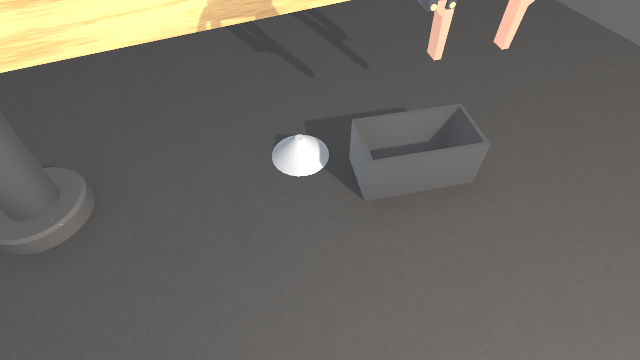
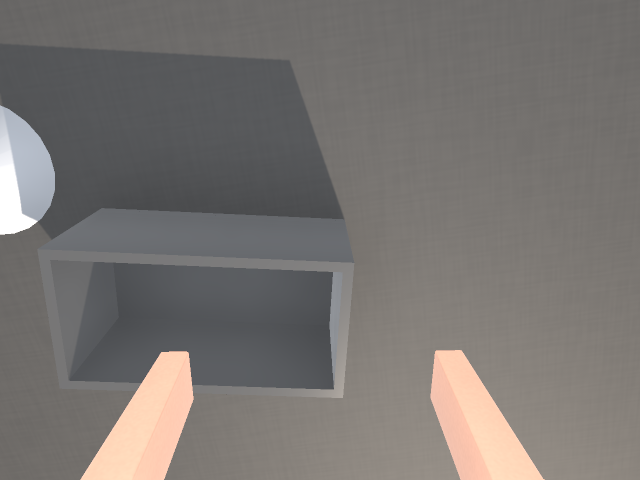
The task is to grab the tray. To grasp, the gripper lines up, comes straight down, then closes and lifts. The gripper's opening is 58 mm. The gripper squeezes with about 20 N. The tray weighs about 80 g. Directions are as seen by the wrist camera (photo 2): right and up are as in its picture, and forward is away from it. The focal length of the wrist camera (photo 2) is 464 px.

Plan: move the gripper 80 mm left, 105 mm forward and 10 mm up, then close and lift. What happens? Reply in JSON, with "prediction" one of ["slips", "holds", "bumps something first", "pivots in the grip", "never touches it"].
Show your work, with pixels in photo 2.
Open fingertips: [81, 287] and [207, 287]
Their height above the table: 15 mm
Way in: clear.
The fingers overlap it by 39 mm from their tips.
Width at the pads: 3 mm
Once gripped, the pads press on it head-on.
Weight: about 80 g
Center of mass: [216, 291], 55 mm horizontally from the middle of where it's gripped
The pads can hold that.
Answer: {"prediction": "holds"}

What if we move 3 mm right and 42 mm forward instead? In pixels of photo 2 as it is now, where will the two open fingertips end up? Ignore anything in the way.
[235, 339] and [411, 338]

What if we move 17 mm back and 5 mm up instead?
[167, 377] and [452, 375]

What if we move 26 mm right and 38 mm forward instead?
[305, 342] and [485, 341]

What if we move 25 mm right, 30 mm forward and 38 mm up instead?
[300, 221] and [490, 221]

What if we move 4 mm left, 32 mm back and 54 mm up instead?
[114, 116] and [451, 117]

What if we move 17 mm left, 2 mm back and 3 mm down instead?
[116, 389] and [362, 388]

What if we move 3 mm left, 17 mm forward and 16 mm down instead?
[196, 414] and [406, 413]

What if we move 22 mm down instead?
[191, 470] and [432, 467]
